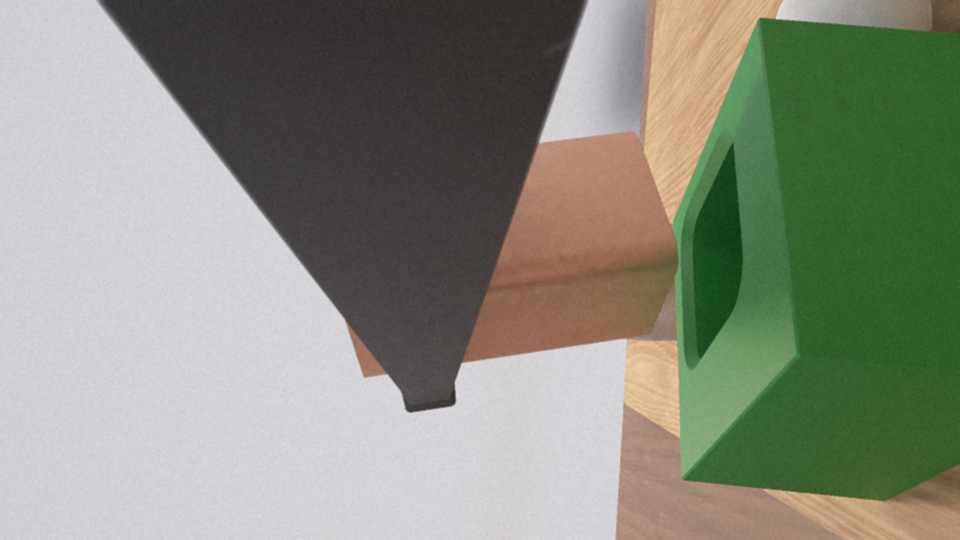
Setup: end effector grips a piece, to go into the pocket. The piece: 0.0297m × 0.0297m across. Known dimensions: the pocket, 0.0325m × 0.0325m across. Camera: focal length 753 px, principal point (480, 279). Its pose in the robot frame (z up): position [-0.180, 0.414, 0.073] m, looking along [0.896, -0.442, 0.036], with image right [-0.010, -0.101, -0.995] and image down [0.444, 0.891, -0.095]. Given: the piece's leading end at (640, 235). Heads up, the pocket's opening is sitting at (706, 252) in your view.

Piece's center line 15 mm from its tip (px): (560, 246)
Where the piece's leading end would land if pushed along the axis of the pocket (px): (707, 242)
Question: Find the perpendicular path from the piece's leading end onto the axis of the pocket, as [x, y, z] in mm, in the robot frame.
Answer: [0.7, 1.9, 0.0]
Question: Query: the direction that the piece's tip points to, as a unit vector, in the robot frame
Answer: [0.00, -0.26, -0.97]
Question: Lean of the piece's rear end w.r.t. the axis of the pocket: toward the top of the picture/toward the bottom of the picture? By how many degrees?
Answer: 13° down
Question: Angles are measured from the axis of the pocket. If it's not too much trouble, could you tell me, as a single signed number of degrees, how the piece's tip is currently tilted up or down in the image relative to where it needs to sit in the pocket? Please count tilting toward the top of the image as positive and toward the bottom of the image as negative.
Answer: +13°
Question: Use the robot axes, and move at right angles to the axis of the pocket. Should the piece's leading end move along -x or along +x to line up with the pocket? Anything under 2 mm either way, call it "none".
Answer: none
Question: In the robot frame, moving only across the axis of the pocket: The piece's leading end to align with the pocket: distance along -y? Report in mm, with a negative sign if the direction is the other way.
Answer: -2
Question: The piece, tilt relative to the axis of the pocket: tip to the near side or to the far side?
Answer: Far side
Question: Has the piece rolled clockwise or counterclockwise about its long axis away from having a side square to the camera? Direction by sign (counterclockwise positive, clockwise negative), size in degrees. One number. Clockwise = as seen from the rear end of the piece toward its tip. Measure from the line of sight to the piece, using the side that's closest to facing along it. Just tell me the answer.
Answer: 33
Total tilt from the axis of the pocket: 15°
